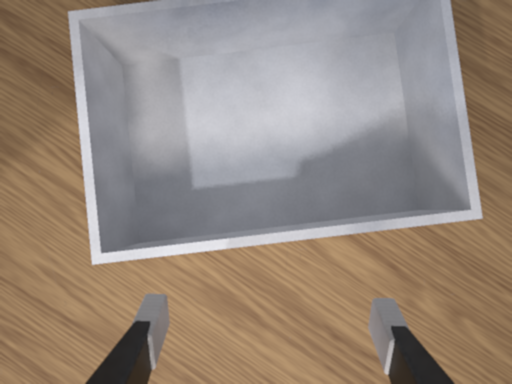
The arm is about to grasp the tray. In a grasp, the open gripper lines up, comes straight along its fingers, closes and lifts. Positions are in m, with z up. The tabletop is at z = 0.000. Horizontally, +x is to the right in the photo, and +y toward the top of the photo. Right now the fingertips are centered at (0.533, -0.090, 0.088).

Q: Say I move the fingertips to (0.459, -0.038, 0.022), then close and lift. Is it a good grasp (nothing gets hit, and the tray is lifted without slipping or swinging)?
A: Yes

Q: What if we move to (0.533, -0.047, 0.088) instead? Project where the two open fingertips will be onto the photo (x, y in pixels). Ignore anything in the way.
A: (170, 173) and (367, 176)

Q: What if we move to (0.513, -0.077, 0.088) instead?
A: (107, 266) and (306, 270)
